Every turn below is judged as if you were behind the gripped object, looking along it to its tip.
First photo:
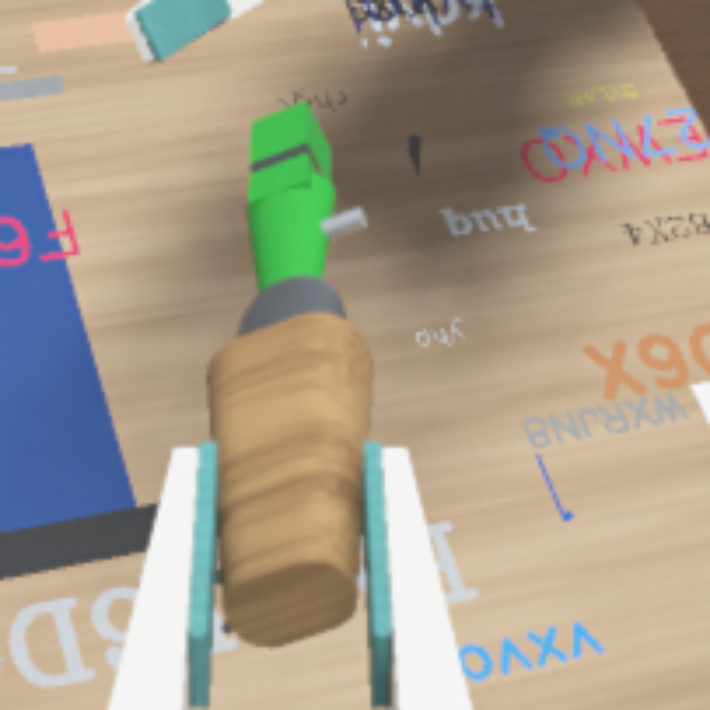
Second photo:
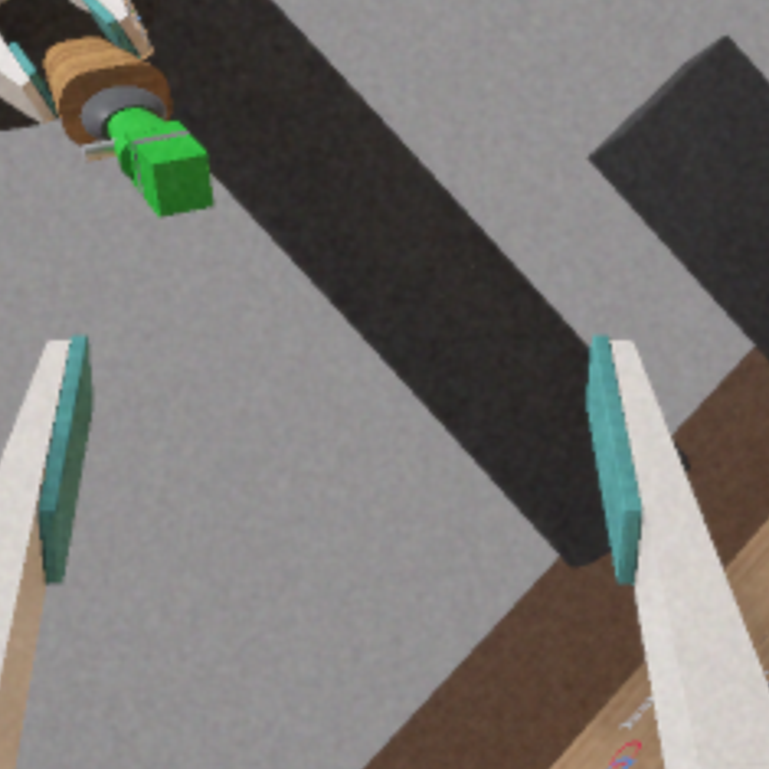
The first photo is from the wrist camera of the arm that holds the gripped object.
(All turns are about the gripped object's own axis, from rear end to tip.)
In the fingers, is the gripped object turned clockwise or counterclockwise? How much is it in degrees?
counterclockwise, 24°
